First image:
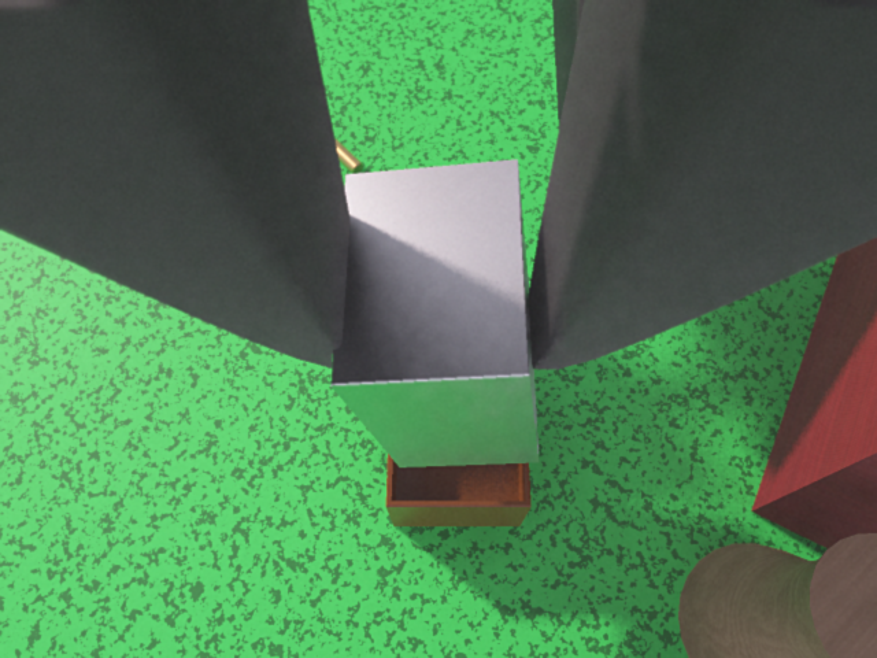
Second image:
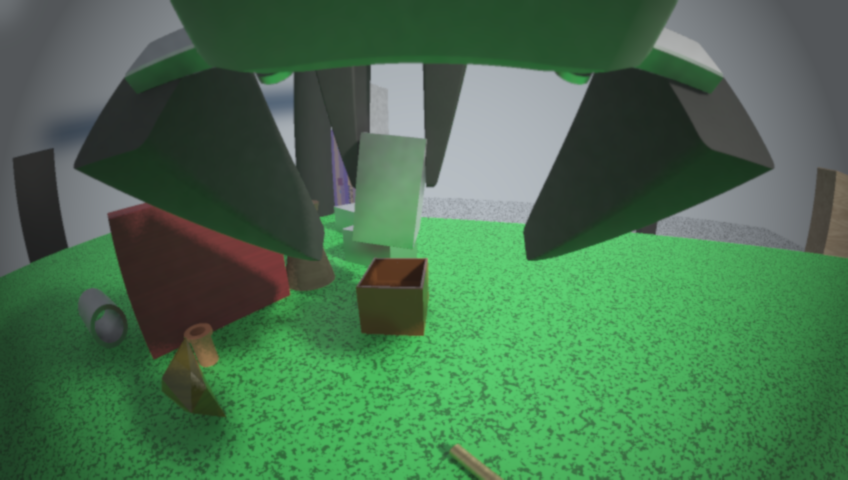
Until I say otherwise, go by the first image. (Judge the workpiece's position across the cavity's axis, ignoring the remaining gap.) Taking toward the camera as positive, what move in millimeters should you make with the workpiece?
2.1 mm
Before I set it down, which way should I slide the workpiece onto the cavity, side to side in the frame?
Left
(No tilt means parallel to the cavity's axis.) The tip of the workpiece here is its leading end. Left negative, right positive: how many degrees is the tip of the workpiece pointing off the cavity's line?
8°
